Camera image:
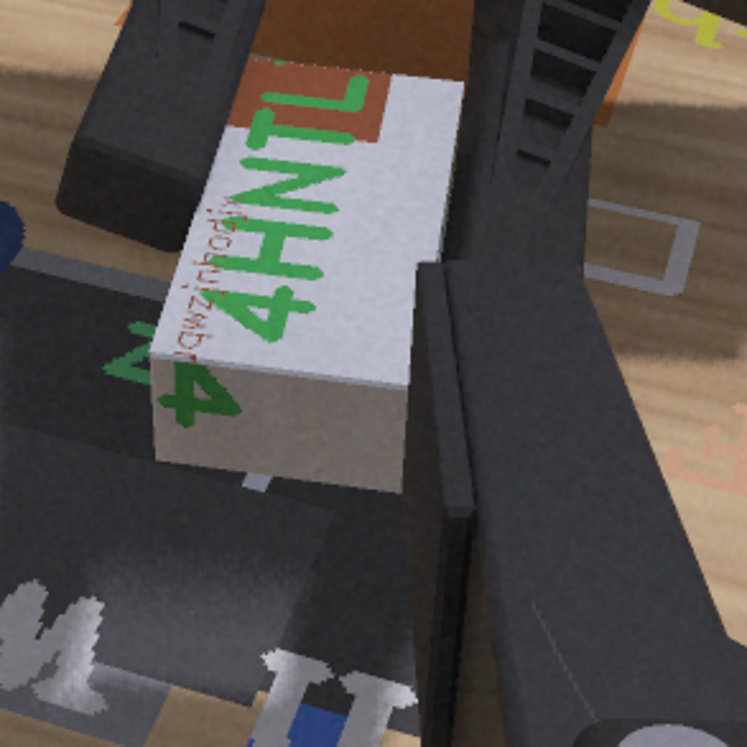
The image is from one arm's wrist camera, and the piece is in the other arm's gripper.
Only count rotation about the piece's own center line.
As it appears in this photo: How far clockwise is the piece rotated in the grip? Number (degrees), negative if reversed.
-17

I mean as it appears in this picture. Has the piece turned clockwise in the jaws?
no

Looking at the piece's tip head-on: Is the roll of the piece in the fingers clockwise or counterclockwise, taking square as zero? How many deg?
counterclockwise, 17 deg

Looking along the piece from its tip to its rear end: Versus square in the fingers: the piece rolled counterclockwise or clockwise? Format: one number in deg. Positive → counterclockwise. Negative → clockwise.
17
